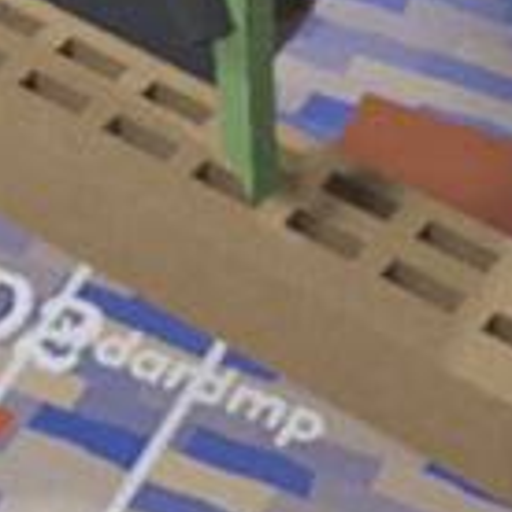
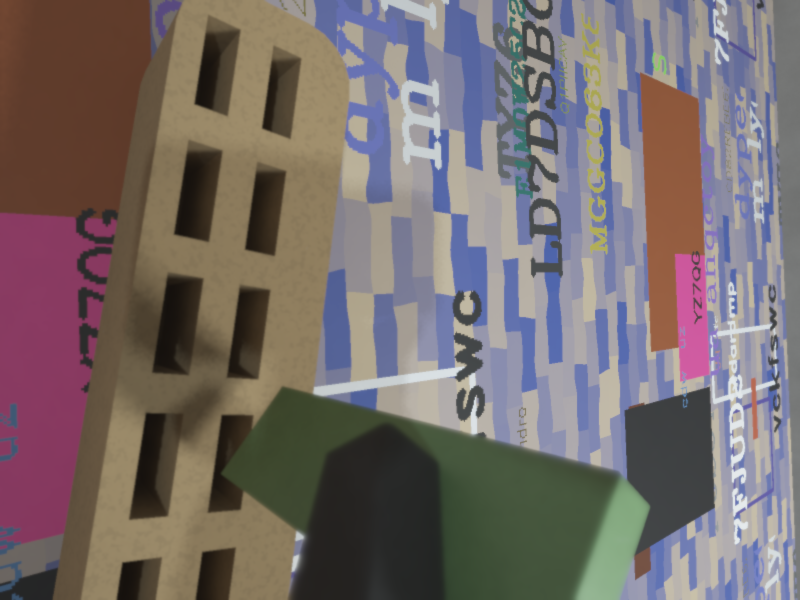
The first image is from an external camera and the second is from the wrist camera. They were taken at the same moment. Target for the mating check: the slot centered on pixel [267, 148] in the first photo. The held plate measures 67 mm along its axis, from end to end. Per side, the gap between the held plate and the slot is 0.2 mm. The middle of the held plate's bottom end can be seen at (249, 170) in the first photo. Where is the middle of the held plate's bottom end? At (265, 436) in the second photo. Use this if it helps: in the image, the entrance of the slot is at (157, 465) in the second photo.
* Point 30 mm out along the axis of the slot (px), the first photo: (263, 54)
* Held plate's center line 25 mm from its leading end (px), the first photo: (246, 90)
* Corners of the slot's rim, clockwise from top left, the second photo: (145, 412), (183, 413), (168, 516), (128, 520)
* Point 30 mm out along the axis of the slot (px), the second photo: (207, 516)
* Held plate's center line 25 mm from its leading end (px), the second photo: (332, 468)
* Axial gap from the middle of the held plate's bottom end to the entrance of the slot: 10.5 mm
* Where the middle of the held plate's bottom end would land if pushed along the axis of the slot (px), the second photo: (244, 427)
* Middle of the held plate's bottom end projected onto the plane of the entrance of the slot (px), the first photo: (251, 202)

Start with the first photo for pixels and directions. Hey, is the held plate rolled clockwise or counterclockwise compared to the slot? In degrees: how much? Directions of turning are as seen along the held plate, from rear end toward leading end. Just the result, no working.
31° clockwise

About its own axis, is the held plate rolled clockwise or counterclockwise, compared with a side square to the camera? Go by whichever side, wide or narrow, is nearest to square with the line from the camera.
Counterclockwise

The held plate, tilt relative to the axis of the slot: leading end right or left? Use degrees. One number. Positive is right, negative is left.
0

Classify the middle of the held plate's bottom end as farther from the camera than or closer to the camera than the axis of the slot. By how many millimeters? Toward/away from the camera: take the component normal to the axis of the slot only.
16.2 mm closer

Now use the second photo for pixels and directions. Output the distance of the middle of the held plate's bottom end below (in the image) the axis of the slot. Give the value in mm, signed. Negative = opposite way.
-4.8

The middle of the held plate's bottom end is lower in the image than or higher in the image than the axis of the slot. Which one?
Higher
